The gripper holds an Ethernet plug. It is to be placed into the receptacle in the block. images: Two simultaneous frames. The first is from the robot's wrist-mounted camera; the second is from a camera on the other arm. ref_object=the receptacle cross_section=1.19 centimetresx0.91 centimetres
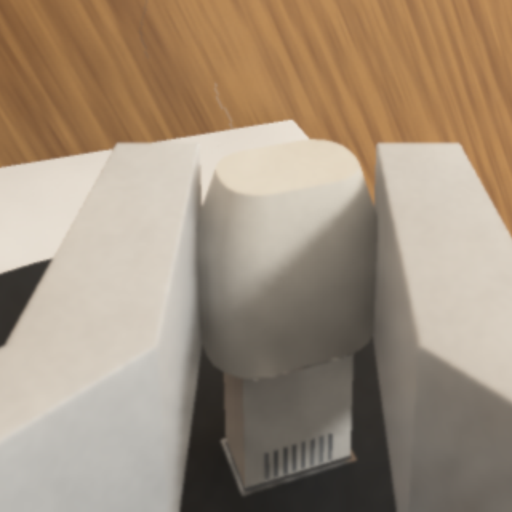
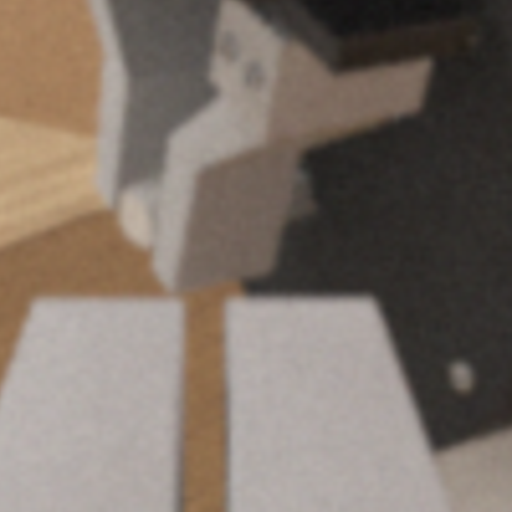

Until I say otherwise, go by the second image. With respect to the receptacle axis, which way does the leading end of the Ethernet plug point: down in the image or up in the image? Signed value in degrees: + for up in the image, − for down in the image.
0
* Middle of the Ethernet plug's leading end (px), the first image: (287, 449)
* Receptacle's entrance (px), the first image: (287, 450)
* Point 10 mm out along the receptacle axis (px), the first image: (287, 374)
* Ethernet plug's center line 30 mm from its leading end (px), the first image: (287, 203)
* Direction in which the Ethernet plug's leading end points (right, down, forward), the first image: [0.00, 0.94, 0.34]
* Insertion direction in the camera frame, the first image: [0.00, 0.94, 0.34]
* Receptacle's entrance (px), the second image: (296, 185)
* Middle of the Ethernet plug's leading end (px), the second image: (295, 185)
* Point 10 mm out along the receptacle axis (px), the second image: (250, 194)
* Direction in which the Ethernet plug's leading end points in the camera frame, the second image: [0.88, -0.16, 0.44]
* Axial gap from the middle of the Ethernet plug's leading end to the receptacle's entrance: 0 mm
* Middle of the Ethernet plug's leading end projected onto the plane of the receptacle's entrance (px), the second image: (296, 184)
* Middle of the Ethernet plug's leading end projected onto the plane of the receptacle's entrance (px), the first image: (287, 450)
